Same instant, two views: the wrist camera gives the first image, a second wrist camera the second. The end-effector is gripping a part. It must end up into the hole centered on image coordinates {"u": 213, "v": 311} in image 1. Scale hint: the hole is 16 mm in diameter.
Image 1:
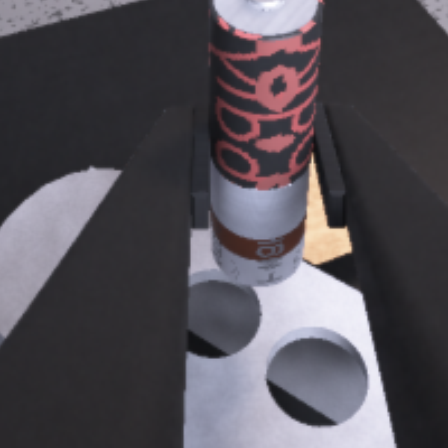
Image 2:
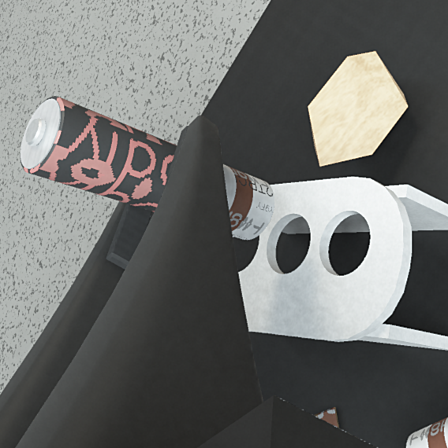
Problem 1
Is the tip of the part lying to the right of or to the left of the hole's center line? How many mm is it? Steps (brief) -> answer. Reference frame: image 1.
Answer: Tip at (257, 246), hole at (213, 311)
Gap along the axis ≈ 17.8 mm
Pushed straight in, it lands at (257, 312)
Its miss has a component of 43.7 px right
Scale that way ≈ 6.02 px/mm
Offset = 43.7 / 6.02 = 7.3 mm
Final answer: Right, 7.3 mm
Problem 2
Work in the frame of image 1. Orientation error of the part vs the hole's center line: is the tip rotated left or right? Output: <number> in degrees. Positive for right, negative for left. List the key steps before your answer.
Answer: Tip at (257, 246)
30 mm back along its center line: (261, 111)
If it were straight, that would be at (257, 111)
The difference has a component of 3.9 px right
At about 7.35 px/mm, that's 3.9 / 7.35 = 0.5 mm
Its back end leans asin(0.5 / 30) = 1° that way, so its tip points left
Final answer: -1
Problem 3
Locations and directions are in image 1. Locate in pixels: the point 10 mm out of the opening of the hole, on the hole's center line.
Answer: (211, 276)
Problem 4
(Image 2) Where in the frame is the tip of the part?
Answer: (253, 210)
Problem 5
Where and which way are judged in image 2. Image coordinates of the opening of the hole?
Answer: (288, 243)
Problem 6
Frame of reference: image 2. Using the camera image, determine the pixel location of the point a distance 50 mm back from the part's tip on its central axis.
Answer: (39, 133)
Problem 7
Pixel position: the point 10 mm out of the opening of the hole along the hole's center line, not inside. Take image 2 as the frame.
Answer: (258, 234)
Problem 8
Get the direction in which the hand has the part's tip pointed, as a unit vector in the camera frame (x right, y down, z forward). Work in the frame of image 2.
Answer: [0.61, 0.27, 0.75]
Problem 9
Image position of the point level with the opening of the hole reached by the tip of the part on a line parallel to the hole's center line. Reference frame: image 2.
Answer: (307, 228)
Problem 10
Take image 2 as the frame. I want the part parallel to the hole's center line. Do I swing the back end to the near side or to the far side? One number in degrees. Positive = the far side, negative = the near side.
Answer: 1
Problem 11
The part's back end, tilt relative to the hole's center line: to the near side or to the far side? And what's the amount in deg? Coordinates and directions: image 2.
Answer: Near side, 1 deg
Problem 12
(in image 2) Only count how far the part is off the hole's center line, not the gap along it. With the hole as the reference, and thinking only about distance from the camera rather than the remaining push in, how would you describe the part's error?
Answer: Closer to the camera than the target
